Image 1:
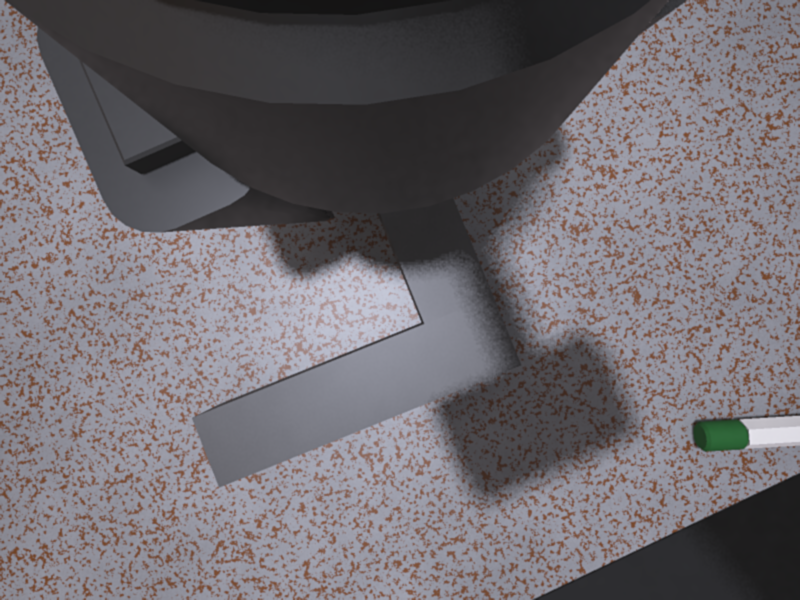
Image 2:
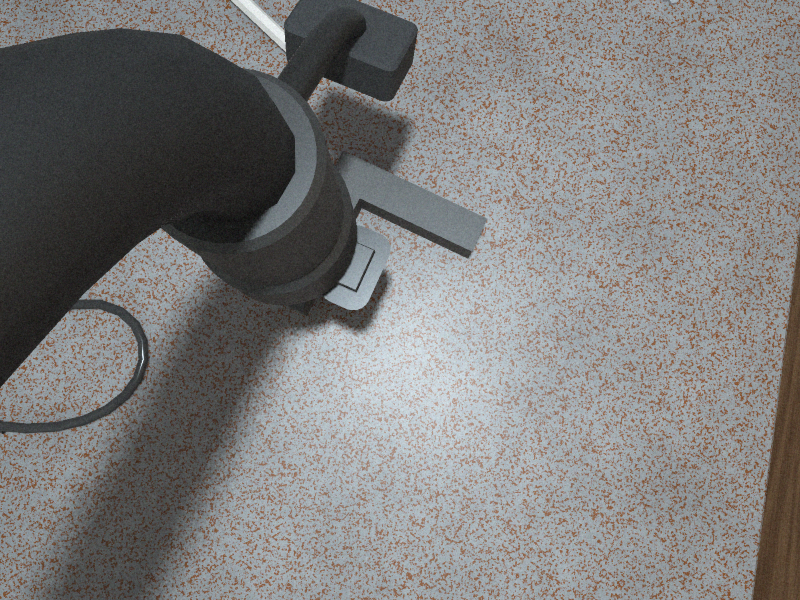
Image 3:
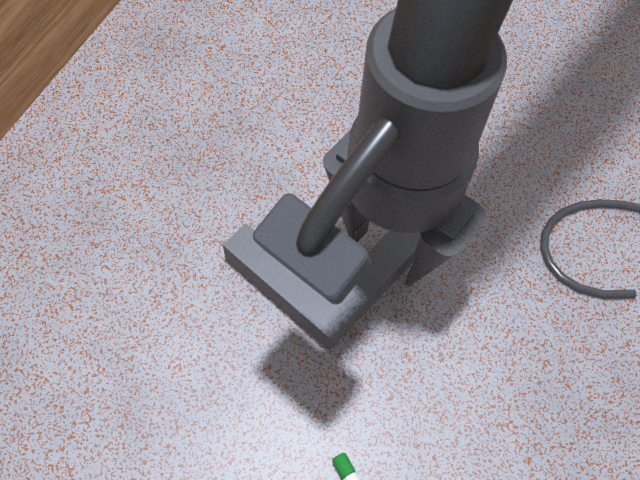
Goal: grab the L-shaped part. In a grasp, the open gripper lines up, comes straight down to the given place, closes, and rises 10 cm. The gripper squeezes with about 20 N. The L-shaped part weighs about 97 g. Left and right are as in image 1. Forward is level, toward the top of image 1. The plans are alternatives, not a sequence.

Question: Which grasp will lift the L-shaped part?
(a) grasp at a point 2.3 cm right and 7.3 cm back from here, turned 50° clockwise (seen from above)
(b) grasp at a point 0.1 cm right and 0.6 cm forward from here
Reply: (b)
